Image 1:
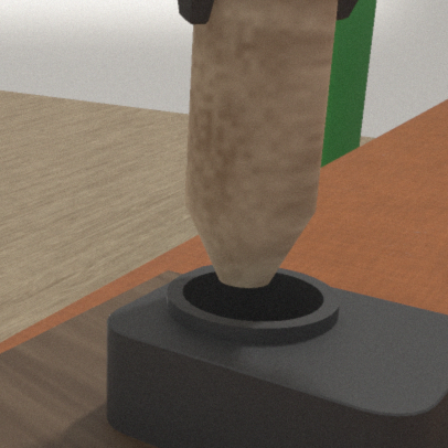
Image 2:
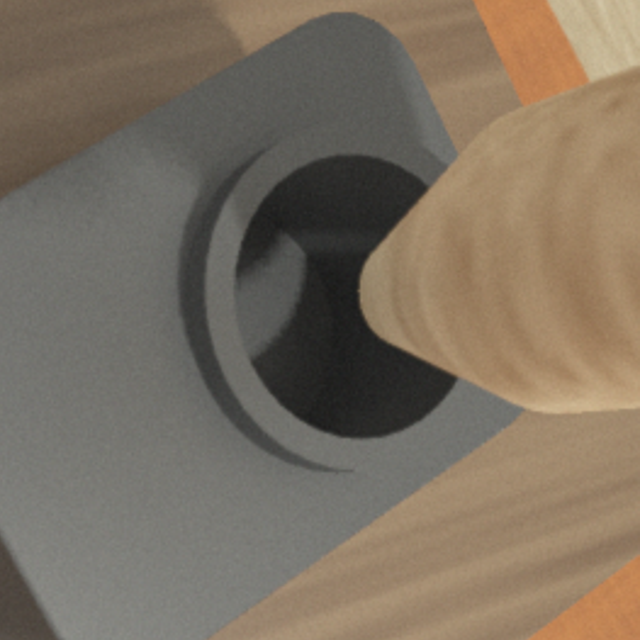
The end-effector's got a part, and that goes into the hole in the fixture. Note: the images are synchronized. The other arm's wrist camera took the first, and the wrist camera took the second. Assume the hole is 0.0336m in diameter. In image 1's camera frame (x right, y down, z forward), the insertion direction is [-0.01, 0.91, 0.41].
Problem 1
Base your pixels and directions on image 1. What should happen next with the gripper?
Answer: Tilt the part's back end 2° towards the camera, pivoting on its tip. Shift the part 2.2 mm right and 3.2 mm towards the camera. Then guide it straight in.
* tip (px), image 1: (244, 279)
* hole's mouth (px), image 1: (252, 293)
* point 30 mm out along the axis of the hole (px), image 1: (261, 170)
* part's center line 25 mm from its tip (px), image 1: (251, 177)
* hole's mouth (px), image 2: (359, 296)
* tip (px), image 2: (402, 292)
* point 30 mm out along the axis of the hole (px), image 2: (617, 229)
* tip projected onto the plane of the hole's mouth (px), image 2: (387, 296)
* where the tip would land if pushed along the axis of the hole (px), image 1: (243, 288)
